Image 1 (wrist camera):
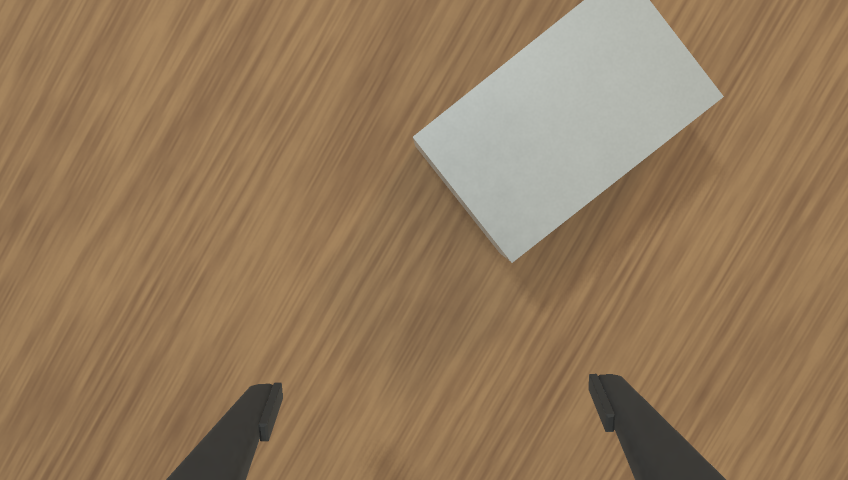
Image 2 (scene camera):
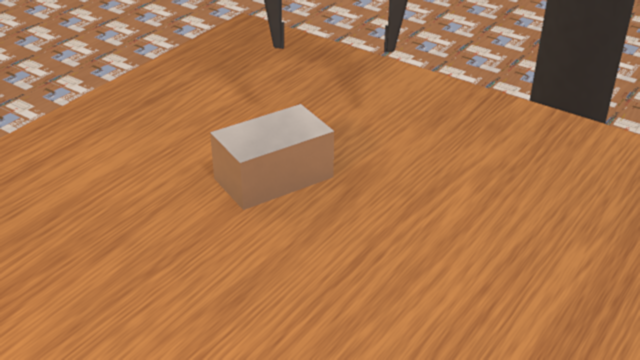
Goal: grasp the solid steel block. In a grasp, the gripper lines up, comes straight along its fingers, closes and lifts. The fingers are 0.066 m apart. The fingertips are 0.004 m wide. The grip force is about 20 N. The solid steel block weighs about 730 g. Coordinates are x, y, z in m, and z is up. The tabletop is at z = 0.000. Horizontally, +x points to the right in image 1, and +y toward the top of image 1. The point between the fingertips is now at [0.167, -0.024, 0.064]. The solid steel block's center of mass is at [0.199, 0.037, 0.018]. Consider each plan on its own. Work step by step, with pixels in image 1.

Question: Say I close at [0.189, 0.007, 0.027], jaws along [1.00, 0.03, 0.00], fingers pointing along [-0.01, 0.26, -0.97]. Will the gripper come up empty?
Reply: Open fingertips: [394, 239] and [649, 232]
Their height above the table: 0.027 m
Way in: clear.
The fingers overlap it by 0.009 m from their tips.
They meet a corner or a slope.
That's too steep for friction to hold.
Answer: Yes

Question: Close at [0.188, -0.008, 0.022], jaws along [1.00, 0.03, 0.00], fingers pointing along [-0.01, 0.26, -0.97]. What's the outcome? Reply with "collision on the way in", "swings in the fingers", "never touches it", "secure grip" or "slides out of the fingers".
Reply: Open fingertips: [389, 293] and [638, 285]
Their height above the table: 0.022 m
Way in: clear.
Between the pads: nothing. They close 0.007 m to the side of it.
Answer: never touches it

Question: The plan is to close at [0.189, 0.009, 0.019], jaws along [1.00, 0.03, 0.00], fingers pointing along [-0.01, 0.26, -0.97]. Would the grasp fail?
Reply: Open fingertips: [395, 232] and [640, 224]
Their height above the table: 0.019 m
Way in: clear.
The fingers overlap it by 0.017 m from their tips.
They meet a corner or a slope.
That's too steep for friction to hold.
Answer: Yes

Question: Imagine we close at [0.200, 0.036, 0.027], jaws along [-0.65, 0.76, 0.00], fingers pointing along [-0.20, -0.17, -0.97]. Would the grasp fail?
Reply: Open fingertips: [479, 24] and [644, 219]
Their height above the table: 0.027 m
Way in: clear.
The fingers overlap it by 0.009 m from their tips.
Width at the pads: 0.039 m
Once gripped, the pads press on it head-on.
Weight: about 730 g
Center of mass: [556, 123]
The pads can hold that.
Answer: No

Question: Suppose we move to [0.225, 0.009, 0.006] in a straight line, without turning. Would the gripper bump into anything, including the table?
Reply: Path of the gripper's tip: [435, 385] to [637, 226]
Height above the table: 0.064 m to 0.006 m
After 0.076 m, a finger hits the solid steel block at [495, 241].
Answer: Yes

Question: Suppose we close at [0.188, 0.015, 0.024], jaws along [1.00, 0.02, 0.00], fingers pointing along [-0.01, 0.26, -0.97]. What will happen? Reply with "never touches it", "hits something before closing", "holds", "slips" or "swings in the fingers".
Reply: Open fingertips: [391, 209] and [643, 203]
Their height above the table: 0.024 m
Way in: clear.
The fingers overlap it by 0.012 m from their tips.
They meet a corner or a slope.
That's too steep for friction to hold.
Answer: slips

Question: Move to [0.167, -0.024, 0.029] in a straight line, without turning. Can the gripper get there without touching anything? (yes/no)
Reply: Path of the gripper's tip: [435, 385] to [434, 354]
Height above the table: 0.064 m to 0.029 m
Nothing is in the way.
Answer: yes

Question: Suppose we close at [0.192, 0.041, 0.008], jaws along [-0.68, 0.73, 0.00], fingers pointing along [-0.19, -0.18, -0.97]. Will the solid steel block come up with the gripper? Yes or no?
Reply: Open fingertips: [446, 25] and [605, 198]
Their height above the table: 0.008 m
Way in: clear.
The fingers overlap it by 0.029 m from their tips.
Width at the pads: 0.039 m
Once gripped, the pads press on it head-on.
Weight: about 730 g
Center of mass: [556, 123]
The pads can hold that.
Answer: Yes
